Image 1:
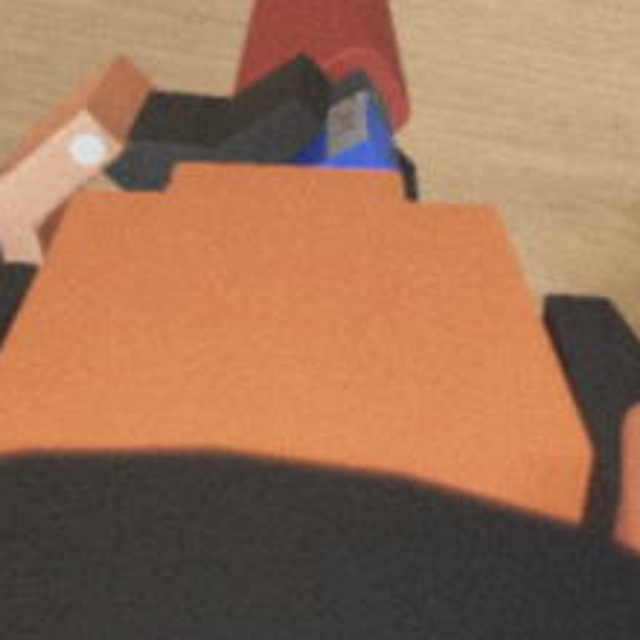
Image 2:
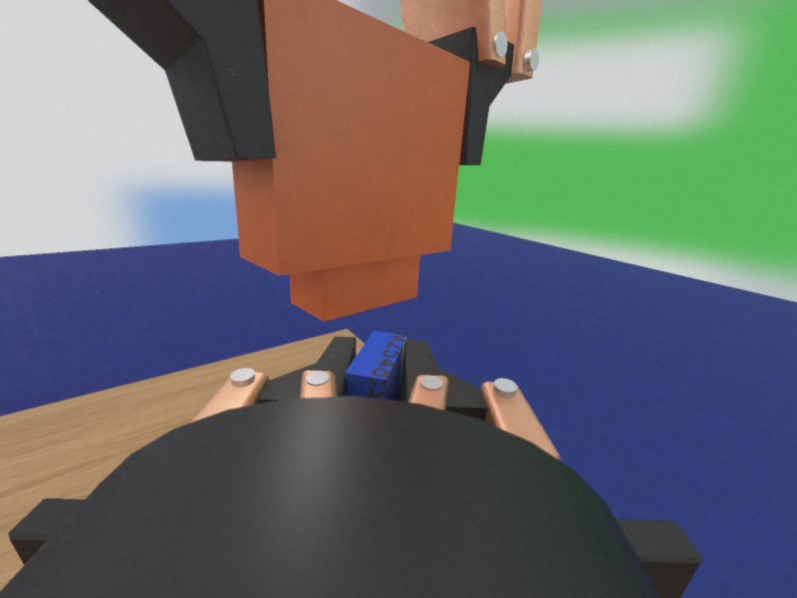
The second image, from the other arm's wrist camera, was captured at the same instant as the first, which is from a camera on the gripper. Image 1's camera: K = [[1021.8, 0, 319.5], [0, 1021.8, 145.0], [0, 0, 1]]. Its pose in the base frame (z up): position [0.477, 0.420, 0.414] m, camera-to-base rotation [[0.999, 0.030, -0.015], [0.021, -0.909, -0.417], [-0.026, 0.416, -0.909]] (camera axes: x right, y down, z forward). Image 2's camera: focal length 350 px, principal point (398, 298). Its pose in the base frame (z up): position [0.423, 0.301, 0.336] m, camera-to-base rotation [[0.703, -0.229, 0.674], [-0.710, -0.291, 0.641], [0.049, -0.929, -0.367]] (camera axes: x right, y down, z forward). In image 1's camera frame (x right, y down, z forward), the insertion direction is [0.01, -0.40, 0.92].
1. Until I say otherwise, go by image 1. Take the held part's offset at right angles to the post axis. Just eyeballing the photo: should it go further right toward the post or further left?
It should go further right.
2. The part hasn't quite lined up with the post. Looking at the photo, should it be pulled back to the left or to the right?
It should be pulled back to the right.
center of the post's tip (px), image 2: (379, 352)
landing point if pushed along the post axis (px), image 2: (356, 349)
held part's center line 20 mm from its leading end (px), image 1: (283, 305)
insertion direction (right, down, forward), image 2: [-0.05, 0.94, 0.34]
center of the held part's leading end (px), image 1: (286, 217)
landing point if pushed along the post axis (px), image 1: (289, 172)
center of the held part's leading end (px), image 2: (357, 300)
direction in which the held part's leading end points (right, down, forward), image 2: [-0.06, 0.95, 0.32]
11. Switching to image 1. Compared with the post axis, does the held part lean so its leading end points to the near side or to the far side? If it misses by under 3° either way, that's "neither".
neither
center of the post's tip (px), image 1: (314, 203)
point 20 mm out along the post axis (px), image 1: (313, 280)
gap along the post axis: 13 mm
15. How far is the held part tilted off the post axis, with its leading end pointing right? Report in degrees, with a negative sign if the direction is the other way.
-1
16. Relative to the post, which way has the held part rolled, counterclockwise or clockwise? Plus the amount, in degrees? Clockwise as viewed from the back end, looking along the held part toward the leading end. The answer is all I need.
clockwise, 34°
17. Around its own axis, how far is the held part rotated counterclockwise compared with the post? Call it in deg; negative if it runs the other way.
-34
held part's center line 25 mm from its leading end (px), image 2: (359, 188)
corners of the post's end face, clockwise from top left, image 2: (373, 330), (407, 335), (386, 380), (344, 372)
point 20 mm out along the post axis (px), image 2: (382, 273)
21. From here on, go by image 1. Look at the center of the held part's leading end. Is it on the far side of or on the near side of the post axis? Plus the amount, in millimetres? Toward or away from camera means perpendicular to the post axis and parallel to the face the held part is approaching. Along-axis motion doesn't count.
near side, 4 mm
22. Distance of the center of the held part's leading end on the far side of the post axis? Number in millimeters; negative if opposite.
-4
